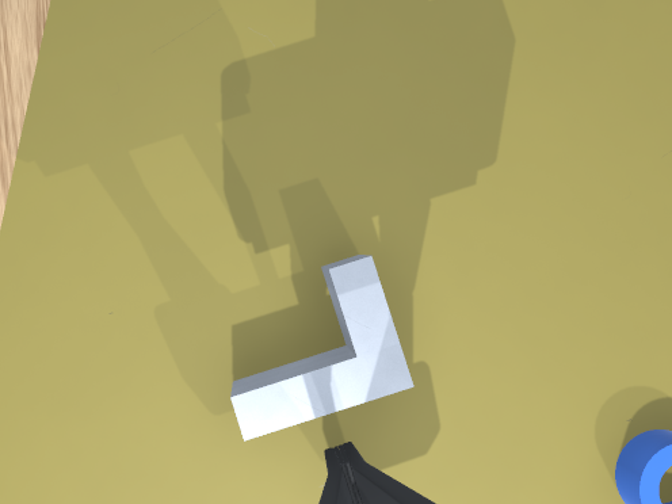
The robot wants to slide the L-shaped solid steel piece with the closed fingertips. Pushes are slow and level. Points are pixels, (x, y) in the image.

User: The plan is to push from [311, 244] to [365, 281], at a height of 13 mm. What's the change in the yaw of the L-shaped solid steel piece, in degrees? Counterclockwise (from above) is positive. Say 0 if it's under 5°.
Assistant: -24
